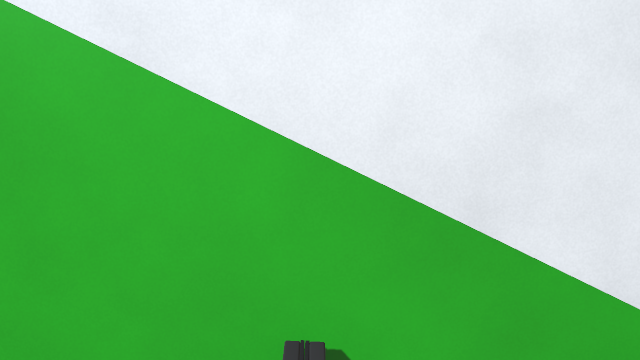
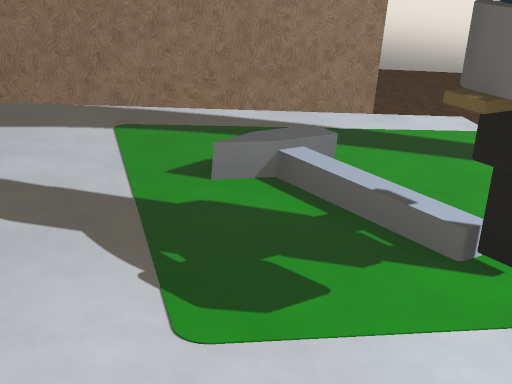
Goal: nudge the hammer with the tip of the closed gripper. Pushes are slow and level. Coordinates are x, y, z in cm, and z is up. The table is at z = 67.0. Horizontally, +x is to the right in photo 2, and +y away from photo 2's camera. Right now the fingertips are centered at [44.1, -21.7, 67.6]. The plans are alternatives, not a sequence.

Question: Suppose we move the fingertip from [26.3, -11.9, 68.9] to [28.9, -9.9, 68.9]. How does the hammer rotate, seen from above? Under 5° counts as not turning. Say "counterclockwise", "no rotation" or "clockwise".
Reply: no rotation

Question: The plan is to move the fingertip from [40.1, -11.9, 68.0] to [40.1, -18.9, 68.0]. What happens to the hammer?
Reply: It slides, and turns clockwise by about 15° (seen from above).

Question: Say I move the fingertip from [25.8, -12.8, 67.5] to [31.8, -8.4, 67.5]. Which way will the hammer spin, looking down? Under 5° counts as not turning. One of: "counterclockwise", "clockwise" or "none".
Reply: clockwise

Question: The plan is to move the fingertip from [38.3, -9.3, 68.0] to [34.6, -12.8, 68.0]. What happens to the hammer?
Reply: It slides, and turns clockwise by about 35° (seen from above).

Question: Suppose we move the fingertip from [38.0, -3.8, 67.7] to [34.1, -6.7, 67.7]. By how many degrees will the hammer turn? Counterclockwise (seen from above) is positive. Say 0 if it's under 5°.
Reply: 0

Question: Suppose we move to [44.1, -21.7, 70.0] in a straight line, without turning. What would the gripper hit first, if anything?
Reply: Nothing

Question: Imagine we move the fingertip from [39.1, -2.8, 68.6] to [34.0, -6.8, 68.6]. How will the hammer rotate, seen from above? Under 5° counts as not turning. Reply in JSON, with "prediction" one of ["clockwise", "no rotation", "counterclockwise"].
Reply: {"prediction": "no rotation"}

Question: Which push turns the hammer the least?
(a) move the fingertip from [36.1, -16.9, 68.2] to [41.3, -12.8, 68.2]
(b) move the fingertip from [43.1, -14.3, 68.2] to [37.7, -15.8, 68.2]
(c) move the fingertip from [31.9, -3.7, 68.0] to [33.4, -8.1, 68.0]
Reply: (c)

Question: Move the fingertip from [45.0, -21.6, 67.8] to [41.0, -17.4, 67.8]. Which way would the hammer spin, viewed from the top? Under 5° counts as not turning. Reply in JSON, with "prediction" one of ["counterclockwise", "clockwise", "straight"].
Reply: {"prediction": "straight"}
